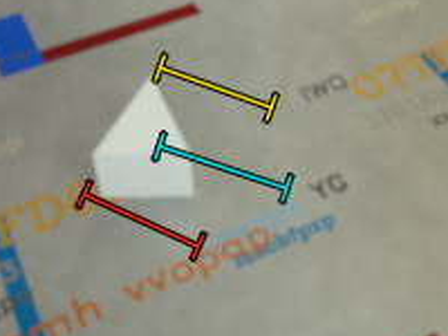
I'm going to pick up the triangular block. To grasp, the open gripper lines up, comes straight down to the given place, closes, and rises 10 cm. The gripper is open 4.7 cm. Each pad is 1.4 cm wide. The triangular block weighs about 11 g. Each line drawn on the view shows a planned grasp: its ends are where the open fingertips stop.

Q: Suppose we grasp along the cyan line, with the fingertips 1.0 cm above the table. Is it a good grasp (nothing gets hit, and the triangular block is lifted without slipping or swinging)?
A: No.
